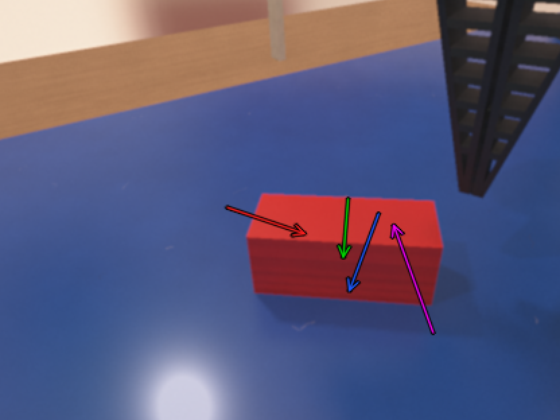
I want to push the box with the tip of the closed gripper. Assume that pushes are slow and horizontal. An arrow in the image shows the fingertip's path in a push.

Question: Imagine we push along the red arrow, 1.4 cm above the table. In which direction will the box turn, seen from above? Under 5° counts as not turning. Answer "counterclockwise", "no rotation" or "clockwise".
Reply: no rotation
